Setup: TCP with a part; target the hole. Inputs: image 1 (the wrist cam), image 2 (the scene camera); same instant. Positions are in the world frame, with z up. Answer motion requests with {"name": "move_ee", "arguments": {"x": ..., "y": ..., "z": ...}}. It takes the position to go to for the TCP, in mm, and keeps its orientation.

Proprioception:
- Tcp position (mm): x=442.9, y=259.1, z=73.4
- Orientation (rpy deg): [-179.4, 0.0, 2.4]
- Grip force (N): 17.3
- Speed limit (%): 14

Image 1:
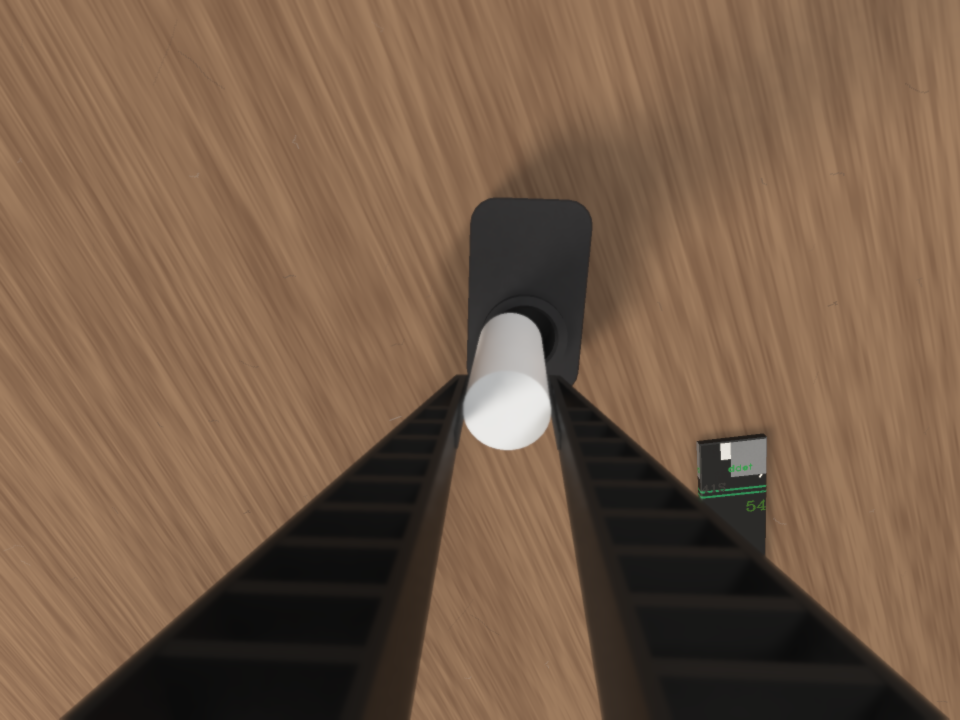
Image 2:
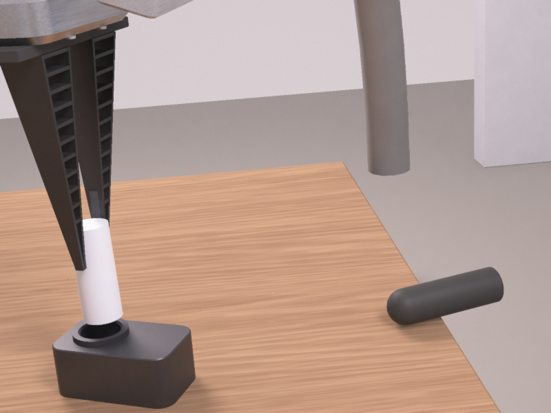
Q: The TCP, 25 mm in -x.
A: {"name": "move_ee", "arguments": {"x": 417.9, "y": 259.1, "z": 73.4}}
